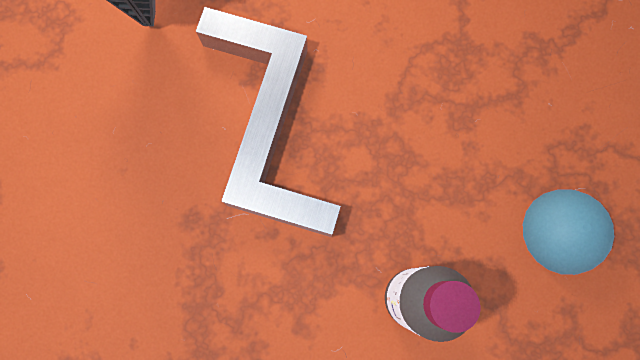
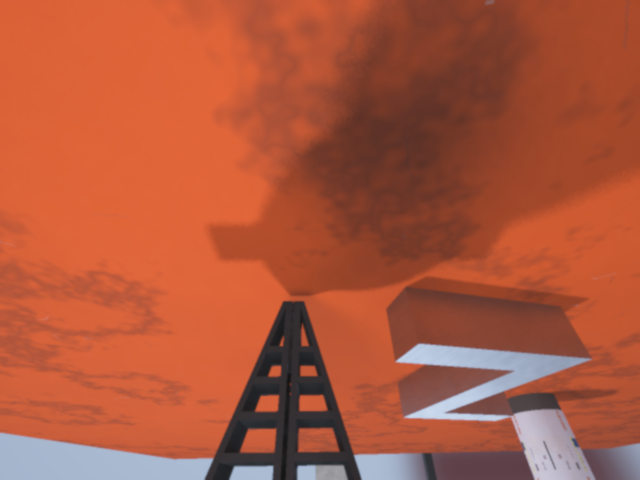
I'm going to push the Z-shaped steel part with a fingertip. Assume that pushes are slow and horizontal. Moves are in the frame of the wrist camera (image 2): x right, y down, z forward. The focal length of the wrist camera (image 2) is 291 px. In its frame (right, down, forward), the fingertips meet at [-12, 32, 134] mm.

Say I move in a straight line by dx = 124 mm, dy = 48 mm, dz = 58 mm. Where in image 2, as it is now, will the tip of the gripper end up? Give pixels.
[489, 361]

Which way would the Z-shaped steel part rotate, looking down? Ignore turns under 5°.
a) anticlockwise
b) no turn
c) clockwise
c

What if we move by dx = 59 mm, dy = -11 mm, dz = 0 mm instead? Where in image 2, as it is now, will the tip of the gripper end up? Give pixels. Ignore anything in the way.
[423, 284]

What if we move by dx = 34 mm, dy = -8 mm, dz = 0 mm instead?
[367, 292]
